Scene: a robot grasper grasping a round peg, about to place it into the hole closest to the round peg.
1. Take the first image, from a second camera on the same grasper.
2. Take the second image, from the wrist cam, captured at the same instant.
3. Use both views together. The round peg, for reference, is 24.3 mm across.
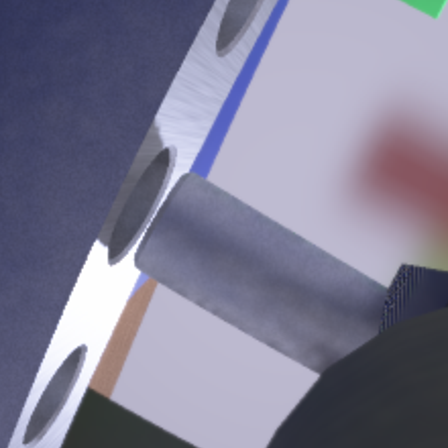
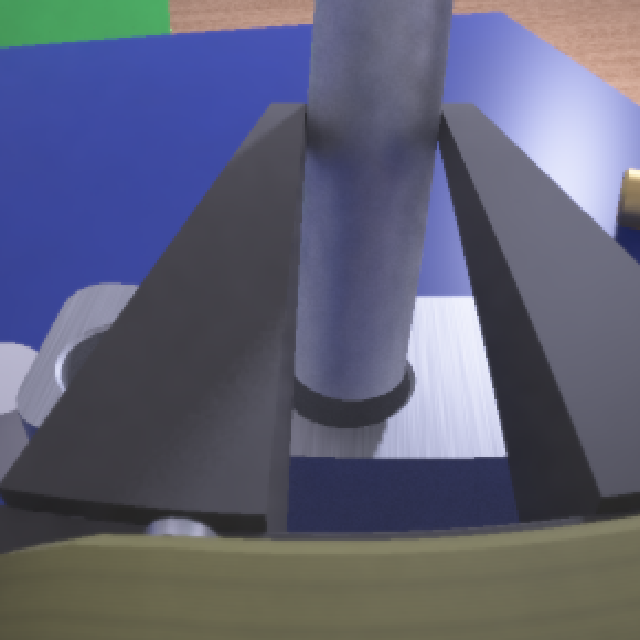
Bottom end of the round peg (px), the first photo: (158, 216)
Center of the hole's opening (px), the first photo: (142, 206)
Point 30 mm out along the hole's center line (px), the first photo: (264, 271)
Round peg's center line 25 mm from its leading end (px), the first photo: (257, 275)
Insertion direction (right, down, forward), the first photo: [-0.89, -0.46, 0.02]
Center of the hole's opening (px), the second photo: (346, 378)
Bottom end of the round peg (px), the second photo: (347, 369)
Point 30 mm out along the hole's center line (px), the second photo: (348, 269)
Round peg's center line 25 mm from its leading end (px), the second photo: (357, 269)
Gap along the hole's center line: 5 mm
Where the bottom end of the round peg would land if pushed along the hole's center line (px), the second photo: (346, 383)
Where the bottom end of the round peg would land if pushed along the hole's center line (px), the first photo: (140, 206)
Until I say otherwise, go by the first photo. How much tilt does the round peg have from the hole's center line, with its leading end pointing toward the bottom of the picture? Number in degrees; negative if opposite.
-3
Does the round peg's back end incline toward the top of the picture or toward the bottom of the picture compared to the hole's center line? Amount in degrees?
3 degrees down
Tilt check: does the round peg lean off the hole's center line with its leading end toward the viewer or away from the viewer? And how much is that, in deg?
7 degrees toward
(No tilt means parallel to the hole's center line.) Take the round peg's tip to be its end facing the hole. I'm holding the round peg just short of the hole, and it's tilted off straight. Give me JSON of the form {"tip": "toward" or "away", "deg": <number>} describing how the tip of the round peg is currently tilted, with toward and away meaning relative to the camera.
{"tip": "toward", "deg": 7}
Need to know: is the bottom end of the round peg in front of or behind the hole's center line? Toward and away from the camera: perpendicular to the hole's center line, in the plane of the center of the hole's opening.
In front
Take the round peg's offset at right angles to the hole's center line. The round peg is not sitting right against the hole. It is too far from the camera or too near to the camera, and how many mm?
Too near to the camera, by 2 mm.
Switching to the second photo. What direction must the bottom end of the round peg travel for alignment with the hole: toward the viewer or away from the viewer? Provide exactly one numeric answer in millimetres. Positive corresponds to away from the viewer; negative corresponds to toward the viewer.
2
